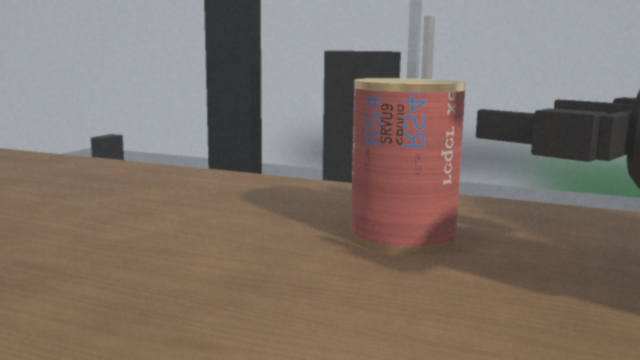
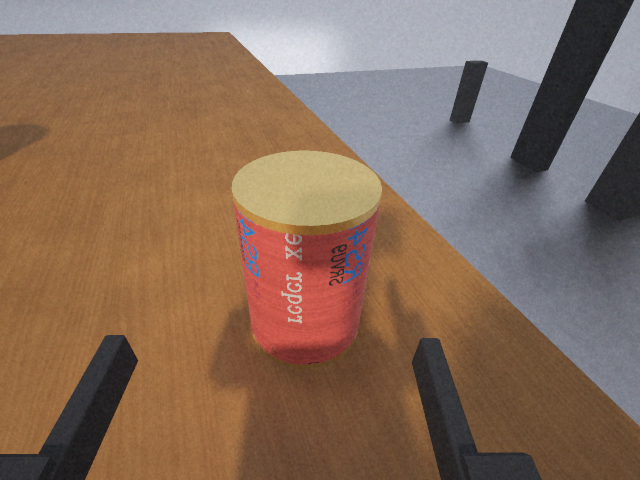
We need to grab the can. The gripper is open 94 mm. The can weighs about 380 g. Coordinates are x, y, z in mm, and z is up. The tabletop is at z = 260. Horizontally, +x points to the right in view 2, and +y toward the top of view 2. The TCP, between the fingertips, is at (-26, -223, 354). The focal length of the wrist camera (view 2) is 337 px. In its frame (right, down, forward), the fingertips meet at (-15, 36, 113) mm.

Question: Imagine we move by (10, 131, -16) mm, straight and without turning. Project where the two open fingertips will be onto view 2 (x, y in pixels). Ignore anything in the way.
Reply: (241, 188) and (381, 192)

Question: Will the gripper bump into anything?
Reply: Yes.
